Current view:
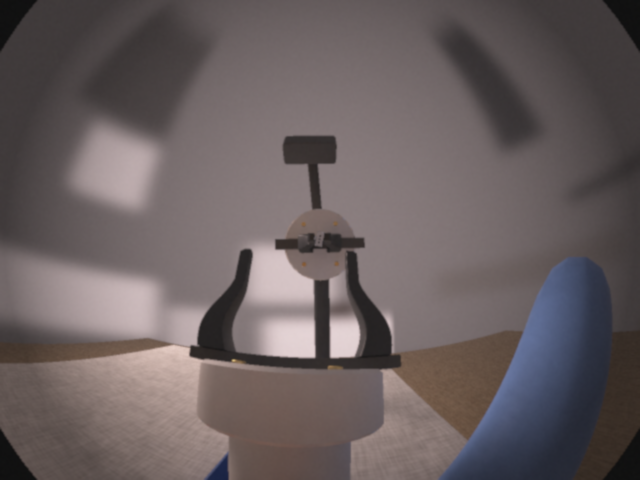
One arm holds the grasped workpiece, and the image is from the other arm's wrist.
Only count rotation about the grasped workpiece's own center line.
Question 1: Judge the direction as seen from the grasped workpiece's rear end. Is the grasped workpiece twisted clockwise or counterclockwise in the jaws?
counterclockwise

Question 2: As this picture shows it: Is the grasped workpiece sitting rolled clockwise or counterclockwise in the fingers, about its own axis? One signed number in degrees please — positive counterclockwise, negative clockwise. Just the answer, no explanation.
-12

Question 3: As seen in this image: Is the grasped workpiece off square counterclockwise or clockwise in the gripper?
clockwise
